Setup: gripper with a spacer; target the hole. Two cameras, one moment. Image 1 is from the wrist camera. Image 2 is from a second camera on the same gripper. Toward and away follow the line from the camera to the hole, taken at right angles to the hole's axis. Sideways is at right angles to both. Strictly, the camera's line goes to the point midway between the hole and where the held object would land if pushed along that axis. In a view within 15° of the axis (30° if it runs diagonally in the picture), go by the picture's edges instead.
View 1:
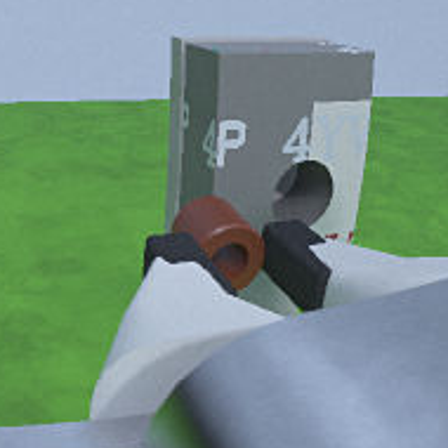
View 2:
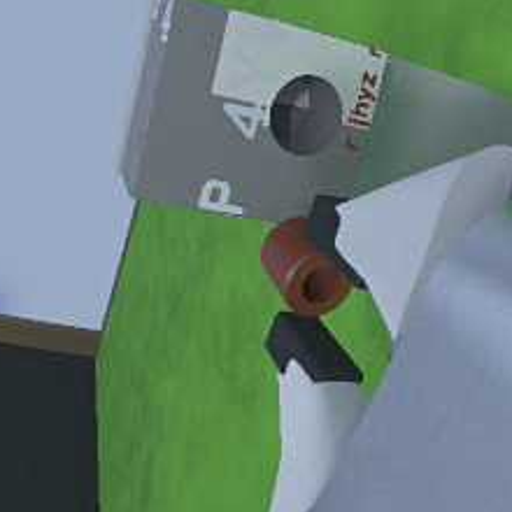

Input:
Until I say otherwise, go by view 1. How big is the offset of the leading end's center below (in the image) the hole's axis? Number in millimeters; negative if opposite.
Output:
+23.6
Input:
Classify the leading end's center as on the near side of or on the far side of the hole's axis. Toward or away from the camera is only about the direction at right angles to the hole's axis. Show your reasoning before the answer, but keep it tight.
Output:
View 1: leading end at (204, 229), hole at (303, 195)
View 2: leading end at (293, 249), hole at (307, 115)
Let g be the gap along the axis, d the offset away from view 1's camera, and s the offset downward in view 1
s ≈ 23.6 mm
In view 1 it looks -15.9 mm out along the axis: 0.62 g + 0.78 d - 0.09 s = -15.9
In view 2 it looks 31.4 mm across the axis (down is positive): -0.87 d + 0.49 s = 31.4
Solving: g = 6.5 mm, d = -22.8 mm
Answer: Near side
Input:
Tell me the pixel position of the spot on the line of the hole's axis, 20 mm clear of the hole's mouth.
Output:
(342, 223)
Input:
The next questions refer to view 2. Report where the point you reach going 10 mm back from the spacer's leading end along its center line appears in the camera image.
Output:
(308, 268)
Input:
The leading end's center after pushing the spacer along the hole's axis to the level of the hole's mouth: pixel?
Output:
(284, 239)
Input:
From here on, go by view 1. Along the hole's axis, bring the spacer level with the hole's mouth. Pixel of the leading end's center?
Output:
(195, 219)
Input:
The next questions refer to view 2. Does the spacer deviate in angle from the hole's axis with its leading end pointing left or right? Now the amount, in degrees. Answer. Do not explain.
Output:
0°
